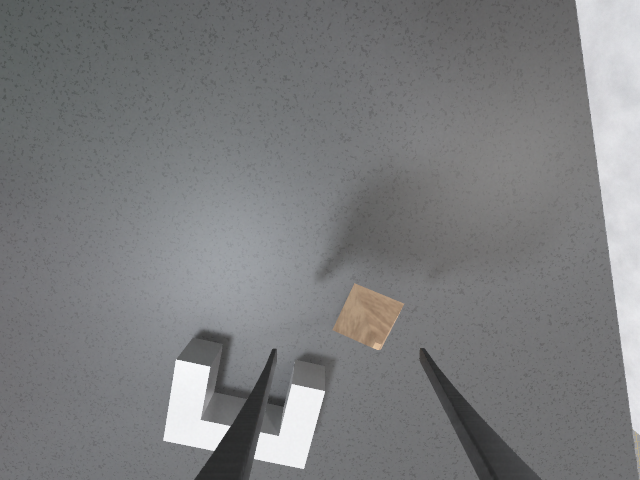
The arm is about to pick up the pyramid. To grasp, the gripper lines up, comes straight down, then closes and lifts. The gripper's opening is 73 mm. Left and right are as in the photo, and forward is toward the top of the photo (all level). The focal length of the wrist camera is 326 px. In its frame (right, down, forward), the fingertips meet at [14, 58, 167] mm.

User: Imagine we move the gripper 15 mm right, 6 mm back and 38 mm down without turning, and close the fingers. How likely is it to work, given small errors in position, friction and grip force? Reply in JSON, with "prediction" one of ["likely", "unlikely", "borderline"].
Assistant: {"prediction": "borderline"}
